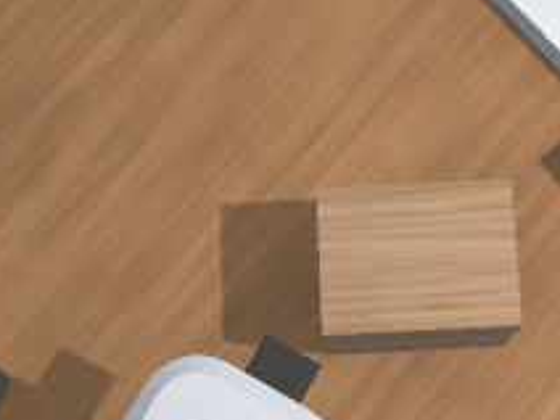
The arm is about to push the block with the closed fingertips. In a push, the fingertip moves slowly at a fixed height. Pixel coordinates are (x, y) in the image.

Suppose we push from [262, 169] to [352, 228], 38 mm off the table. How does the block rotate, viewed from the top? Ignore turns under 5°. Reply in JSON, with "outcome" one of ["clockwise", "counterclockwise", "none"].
{"outcome": "none"}

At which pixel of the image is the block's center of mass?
[415, 272]

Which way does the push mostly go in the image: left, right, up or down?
right
